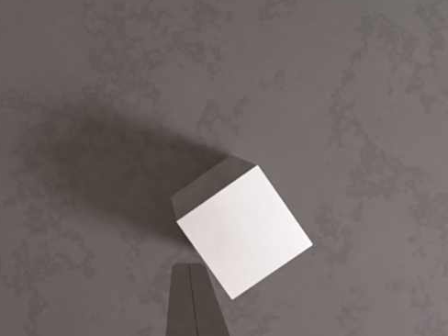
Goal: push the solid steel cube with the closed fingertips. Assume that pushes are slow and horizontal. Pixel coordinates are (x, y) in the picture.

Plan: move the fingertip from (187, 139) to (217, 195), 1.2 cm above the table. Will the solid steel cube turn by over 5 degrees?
No.

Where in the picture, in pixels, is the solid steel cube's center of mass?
(231, 217)

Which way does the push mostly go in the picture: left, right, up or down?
down
